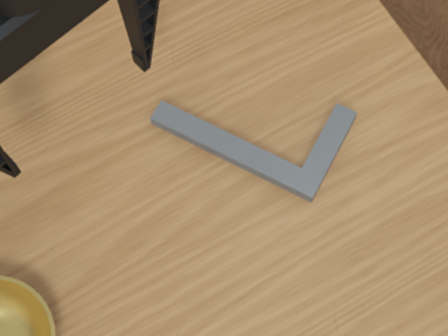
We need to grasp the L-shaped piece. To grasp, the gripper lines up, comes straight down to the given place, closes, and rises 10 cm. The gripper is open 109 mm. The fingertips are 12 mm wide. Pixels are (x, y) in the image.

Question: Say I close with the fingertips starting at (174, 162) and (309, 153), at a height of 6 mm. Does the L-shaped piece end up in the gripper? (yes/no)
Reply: no
